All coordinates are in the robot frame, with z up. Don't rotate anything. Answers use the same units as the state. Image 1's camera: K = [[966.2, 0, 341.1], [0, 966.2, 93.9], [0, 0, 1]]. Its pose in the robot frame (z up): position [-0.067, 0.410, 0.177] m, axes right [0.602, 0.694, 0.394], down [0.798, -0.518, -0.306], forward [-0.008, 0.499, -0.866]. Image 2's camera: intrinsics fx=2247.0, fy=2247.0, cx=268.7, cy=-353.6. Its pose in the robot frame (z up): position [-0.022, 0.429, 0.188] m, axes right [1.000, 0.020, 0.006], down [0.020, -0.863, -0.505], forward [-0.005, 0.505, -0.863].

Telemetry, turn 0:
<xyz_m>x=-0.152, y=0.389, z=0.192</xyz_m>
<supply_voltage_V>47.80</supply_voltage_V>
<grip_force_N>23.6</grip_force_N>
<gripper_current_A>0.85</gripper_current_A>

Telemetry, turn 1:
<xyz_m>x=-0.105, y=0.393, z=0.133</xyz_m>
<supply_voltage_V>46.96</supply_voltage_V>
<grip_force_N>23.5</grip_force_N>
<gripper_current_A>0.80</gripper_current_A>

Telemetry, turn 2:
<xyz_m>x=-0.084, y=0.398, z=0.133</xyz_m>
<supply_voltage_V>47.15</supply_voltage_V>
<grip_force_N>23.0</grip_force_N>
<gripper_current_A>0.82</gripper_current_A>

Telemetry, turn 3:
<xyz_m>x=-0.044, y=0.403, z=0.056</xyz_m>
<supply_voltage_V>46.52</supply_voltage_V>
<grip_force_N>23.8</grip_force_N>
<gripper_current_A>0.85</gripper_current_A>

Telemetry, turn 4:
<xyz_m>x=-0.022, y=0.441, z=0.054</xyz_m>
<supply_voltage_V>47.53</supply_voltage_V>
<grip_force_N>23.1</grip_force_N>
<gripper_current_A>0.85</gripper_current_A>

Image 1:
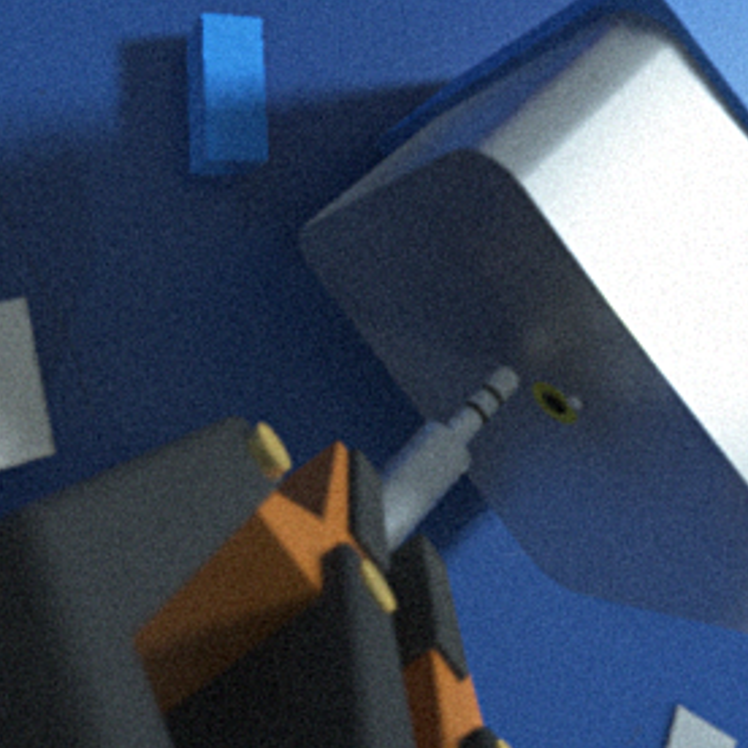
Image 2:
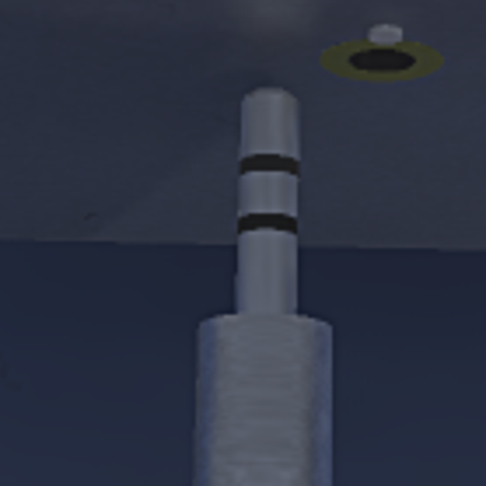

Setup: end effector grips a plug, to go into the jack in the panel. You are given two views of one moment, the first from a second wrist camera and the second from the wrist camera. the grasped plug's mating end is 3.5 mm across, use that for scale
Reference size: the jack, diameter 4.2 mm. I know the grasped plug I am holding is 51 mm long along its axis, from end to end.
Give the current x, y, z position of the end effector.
x=-0.022, y=0.441, z=0.054

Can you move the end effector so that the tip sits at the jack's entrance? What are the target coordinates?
x=-0.015, y=0.443, z=0.056

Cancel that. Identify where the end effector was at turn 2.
x=-0.084, y=0.398, z=0.133

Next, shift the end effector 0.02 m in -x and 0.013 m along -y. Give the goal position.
x=-0.042, y=0.428, z=0.054
